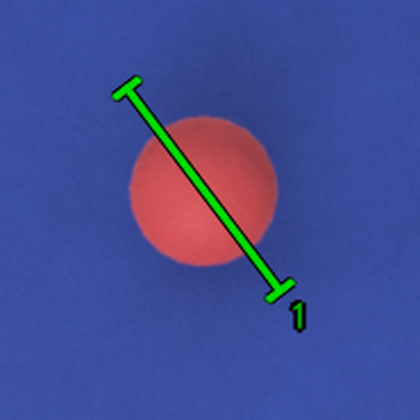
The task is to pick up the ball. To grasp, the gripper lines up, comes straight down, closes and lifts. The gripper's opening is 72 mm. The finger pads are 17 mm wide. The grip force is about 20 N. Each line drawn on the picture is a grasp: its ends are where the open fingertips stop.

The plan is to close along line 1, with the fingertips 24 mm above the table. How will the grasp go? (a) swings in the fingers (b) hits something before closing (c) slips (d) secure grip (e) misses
d
